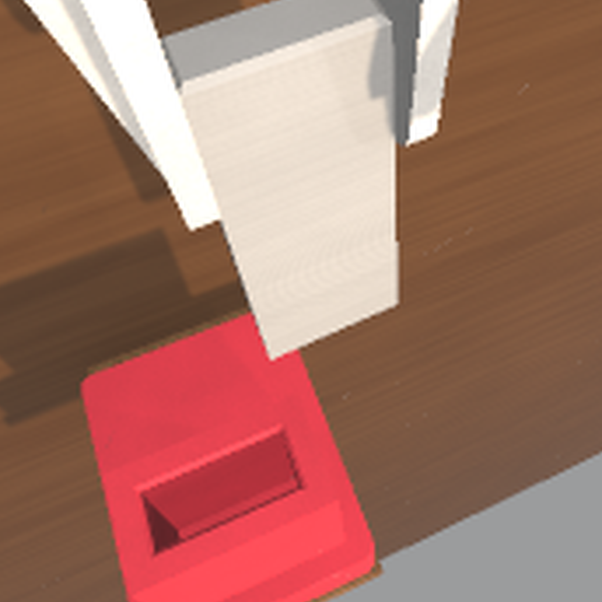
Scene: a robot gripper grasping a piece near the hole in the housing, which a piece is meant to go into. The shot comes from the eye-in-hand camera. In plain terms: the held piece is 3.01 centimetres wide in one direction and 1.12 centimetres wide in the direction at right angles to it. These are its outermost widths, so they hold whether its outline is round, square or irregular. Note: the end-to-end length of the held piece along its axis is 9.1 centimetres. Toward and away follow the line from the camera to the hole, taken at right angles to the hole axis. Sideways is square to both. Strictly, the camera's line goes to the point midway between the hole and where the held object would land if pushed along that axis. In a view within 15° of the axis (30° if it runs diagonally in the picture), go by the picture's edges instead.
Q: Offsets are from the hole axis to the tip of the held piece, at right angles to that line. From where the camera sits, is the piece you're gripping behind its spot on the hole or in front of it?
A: Behind
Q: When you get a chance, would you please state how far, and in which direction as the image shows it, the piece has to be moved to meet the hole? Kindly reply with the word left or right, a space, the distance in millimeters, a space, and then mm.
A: left 31.9 mm
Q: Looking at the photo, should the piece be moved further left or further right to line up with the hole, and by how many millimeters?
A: Further left, 31.9 mm
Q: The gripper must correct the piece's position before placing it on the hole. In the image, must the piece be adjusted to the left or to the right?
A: To the left
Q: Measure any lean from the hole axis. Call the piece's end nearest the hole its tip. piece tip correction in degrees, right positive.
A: -2
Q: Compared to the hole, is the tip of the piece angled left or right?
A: Right.
